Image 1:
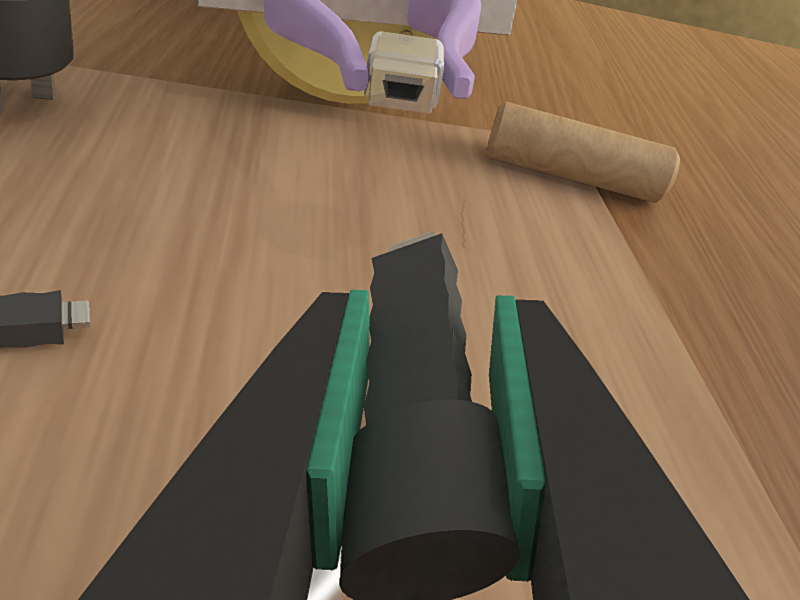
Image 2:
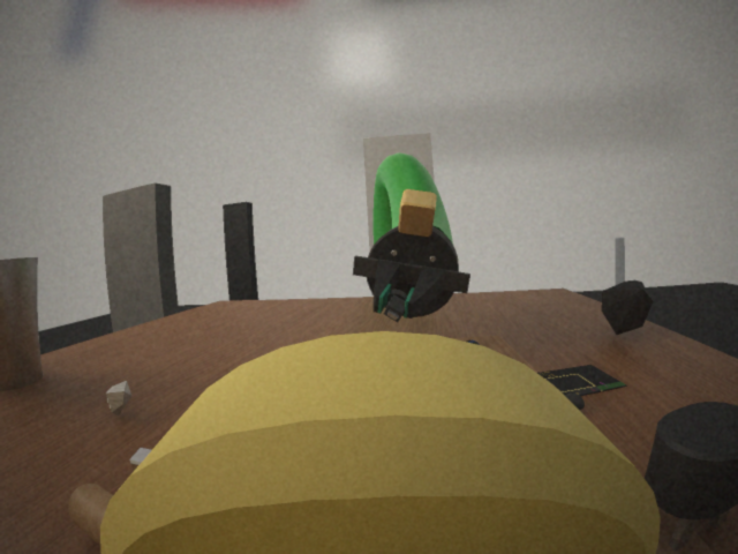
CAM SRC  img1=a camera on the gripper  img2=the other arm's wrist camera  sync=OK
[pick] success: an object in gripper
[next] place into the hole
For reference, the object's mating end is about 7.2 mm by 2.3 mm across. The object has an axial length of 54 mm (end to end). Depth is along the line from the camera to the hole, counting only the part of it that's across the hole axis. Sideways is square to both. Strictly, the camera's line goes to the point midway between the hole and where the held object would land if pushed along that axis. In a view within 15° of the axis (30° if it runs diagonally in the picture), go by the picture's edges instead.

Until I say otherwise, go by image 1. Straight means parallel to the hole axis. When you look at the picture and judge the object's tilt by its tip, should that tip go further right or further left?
The tip should go further right.

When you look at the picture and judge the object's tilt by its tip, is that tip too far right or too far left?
The tip is too far left.

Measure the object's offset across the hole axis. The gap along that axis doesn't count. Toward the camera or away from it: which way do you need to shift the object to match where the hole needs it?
Toward

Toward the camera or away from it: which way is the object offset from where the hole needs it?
Away

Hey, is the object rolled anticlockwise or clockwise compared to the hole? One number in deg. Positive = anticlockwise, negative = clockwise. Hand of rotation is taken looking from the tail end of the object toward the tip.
30

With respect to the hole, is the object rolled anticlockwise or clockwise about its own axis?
anticlockwise

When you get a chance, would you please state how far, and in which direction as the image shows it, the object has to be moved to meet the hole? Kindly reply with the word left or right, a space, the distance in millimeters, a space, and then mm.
left 4.2 mm

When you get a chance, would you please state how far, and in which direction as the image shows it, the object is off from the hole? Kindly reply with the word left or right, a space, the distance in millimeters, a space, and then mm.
right 4.2 mm

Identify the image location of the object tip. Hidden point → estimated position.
[414, 244]

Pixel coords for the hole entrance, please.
[402, 91]

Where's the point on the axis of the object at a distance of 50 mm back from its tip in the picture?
[426, 529]

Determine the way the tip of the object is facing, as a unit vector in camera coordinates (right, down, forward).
[0.00, -0.57, 0.82]

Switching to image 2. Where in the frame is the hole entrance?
[381, 351]

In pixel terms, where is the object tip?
[392, 316]

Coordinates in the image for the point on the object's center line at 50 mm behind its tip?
[399, 298]

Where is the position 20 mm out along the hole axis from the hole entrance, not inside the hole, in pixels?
[388, 337]

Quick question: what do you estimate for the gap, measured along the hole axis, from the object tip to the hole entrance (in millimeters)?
63.1 mm

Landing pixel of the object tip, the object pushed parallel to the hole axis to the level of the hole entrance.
[371, 353]

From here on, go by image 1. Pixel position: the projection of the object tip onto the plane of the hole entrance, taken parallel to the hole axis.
[421, 98]
